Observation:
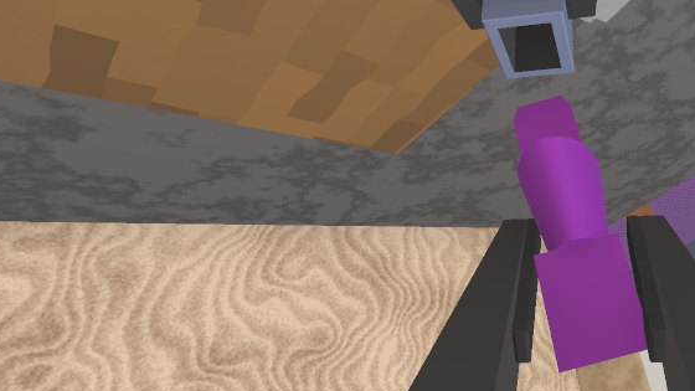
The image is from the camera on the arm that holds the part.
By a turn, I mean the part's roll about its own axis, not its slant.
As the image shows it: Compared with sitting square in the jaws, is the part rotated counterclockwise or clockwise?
counterclockwise
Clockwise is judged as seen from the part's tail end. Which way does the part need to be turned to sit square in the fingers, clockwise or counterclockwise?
clockwise
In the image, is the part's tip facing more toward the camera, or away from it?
away
